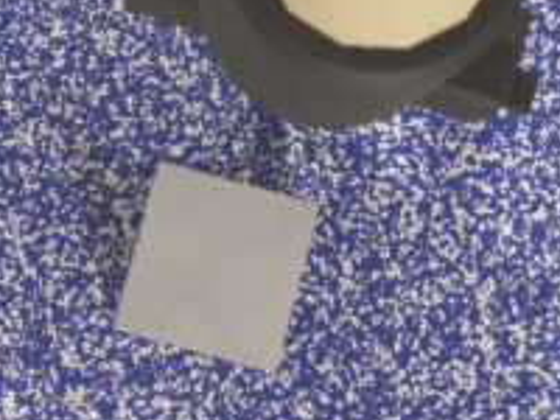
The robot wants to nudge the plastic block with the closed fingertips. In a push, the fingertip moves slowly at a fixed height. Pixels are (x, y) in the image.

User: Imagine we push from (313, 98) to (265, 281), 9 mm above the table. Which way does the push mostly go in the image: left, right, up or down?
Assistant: down

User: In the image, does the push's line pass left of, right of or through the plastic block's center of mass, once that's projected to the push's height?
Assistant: Right of it

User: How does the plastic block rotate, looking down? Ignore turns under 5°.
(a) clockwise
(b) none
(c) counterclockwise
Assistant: a
